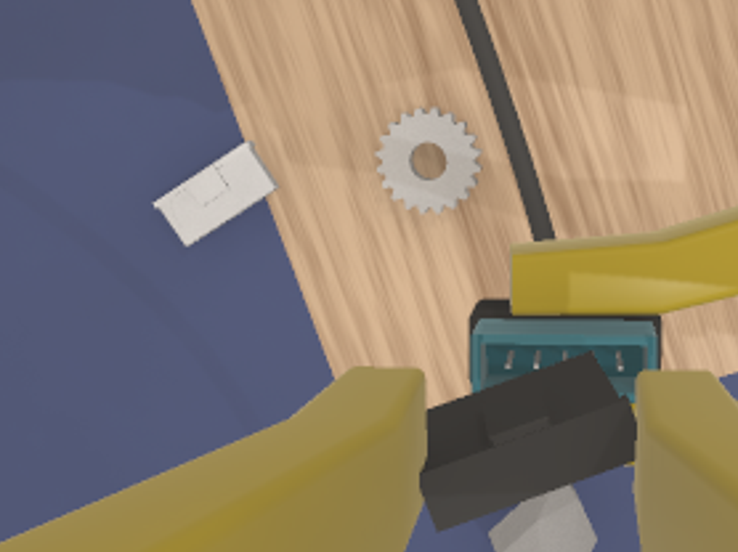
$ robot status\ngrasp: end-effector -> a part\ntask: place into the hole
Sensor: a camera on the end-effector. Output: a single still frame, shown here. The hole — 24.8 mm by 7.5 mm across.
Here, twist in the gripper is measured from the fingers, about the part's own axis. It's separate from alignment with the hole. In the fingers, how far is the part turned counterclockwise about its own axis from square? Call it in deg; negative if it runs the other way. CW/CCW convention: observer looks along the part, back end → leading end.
19
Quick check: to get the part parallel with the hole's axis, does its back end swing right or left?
Left
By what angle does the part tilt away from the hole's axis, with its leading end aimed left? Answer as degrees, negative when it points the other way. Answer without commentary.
7
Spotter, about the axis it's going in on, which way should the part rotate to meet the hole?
Clockwise
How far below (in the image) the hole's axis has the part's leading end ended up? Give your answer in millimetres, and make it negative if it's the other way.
0.6
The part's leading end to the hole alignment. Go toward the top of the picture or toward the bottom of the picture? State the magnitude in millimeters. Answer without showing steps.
Up, 0.6 mm
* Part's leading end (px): [515, 403]
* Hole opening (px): [564, 369]
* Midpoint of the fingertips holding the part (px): [530, 435]
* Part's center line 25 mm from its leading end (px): [529, 454]
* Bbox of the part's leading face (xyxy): [422, 350, 606, 455]
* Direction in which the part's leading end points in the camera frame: [-0.13, -0.26, 0.96]
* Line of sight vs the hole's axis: 12°
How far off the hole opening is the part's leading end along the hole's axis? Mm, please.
Can't tell exactly from nearly end-on: roughly 10 to 30 mm. A side view would help.
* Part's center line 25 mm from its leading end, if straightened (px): [503, 454]
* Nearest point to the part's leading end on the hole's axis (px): [562, 398]
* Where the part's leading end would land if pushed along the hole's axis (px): [521, 373]
